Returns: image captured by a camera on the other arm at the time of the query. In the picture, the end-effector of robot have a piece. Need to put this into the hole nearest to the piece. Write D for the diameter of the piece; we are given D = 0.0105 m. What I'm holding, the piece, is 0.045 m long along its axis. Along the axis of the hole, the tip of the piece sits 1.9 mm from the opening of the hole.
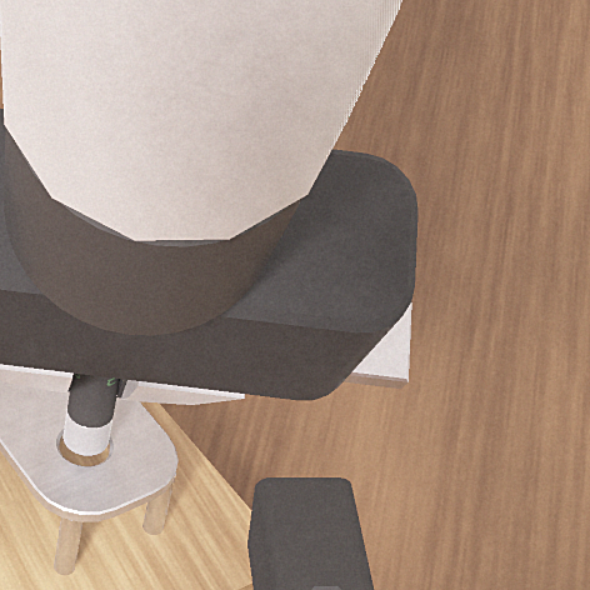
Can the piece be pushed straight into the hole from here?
Yes. It's lined up and straight, so slide it straight in.

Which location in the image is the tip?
(85, 439)

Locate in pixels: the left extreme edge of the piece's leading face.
(64, 435)

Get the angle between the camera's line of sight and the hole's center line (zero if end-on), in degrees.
42

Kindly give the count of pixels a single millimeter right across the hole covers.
4.4

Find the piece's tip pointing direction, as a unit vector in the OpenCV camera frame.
[-0.09, 0.72, 0.69]

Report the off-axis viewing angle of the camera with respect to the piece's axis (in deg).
42

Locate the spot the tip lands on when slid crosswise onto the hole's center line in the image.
(85, 438)

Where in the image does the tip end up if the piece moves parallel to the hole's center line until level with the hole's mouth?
(84, 445)

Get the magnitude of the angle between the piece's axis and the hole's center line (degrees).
0
